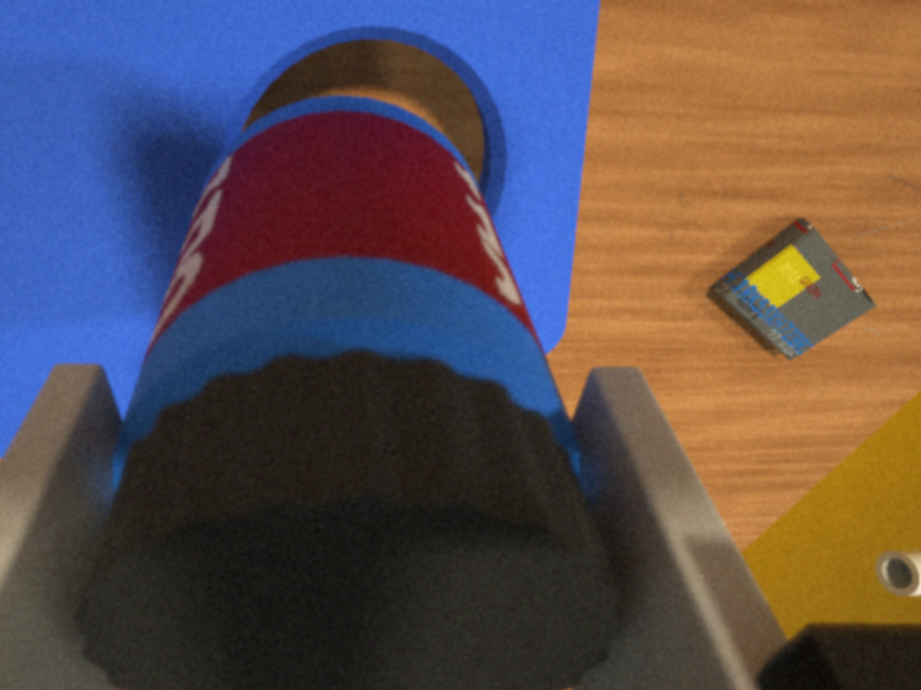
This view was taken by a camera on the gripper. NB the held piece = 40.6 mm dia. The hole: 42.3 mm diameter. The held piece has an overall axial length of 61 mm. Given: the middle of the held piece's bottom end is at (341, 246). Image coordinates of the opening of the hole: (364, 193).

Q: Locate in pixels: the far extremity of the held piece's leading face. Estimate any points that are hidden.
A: (364, 345)

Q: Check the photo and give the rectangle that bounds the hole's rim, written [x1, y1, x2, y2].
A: [233, 44, 493, 300]

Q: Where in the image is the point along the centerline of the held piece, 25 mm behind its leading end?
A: (343, 354)

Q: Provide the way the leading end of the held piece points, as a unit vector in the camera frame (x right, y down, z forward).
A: [-0.02, -0.72, 0.69]

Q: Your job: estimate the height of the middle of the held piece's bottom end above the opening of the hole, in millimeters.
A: 16.1

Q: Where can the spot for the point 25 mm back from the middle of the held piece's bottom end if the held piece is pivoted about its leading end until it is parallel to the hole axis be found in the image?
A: (361, 361)

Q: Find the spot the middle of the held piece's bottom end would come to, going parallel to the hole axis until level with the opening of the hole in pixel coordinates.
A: (331, 192)

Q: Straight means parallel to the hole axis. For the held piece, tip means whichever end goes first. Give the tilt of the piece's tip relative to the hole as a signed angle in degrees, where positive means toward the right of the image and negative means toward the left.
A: +4°

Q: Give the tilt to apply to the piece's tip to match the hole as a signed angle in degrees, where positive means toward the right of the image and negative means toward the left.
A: -4°

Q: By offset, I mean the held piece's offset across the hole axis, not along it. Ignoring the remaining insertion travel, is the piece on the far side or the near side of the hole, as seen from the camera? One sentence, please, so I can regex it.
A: It is on the near side.

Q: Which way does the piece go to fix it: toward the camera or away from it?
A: Away from the camera, 1.5 mm.

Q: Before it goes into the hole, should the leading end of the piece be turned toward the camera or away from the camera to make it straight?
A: toward

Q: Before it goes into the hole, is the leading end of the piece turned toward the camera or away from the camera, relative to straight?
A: away
